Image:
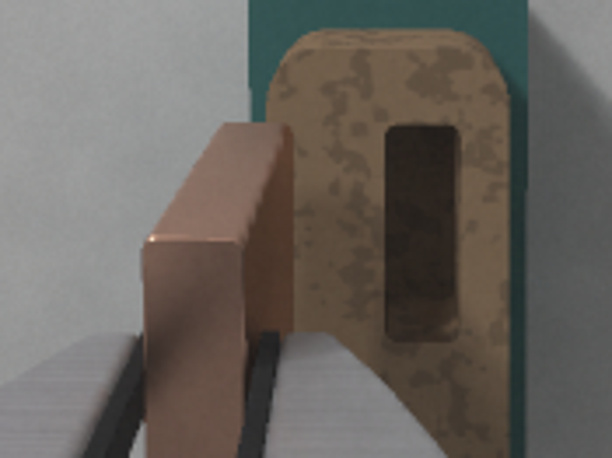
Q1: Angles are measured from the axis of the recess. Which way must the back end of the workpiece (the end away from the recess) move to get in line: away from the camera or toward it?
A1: Toward it
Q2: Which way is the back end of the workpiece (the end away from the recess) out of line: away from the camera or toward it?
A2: Away from the camera
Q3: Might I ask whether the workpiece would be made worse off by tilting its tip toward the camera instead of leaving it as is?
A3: Yes
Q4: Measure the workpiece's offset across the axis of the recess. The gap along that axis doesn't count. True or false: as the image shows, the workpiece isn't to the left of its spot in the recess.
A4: False
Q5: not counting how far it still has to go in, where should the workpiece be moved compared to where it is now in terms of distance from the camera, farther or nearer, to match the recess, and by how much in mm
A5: farther, 1 mm
